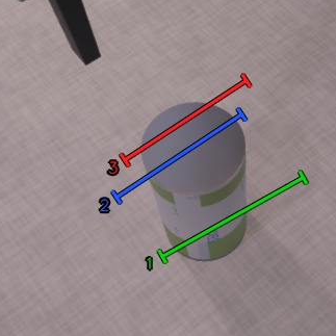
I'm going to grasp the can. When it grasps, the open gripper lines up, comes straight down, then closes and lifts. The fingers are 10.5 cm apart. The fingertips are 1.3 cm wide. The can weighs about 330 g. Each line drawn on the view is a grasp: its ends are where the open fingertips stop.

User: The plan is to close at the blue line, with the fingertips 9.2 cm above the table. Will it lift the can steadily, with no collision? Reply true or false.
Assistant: true
